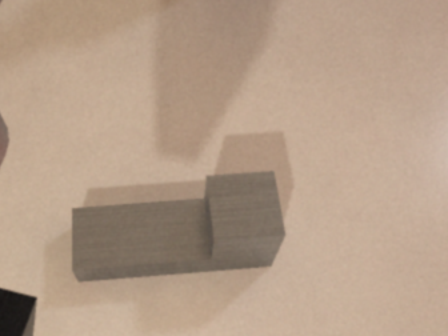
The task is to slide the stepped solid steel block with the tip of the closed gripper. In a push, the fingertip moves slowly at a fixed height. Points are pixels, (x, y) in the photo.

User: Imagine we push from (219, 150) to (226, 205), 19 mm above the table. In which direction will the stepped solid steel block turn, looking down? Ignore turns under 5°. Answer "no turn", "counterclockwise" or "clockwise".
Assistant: clockwise
